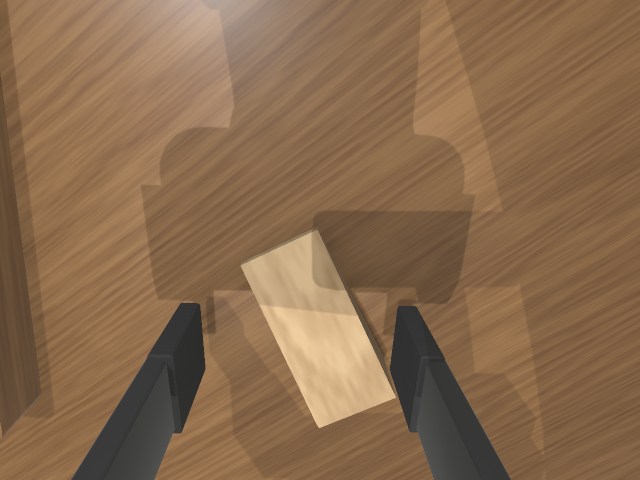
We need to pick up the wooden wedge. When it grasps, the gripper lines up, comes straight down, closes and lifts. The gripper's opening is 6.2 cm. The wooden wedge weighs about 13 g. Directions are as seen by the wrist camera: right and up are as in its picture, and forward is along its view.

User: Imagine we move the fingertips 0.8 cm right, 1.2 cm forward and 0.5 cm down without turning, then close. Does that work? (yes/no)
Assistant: yes

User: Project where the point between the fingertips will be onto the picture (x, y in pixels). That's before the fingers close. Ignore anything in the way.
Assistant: [323, 343]

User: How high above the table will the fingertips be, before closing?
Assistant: 0.7 cm

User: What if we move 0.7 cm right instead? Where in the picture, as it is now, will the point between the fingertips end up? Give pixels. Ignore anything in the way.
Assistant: [320, 338]
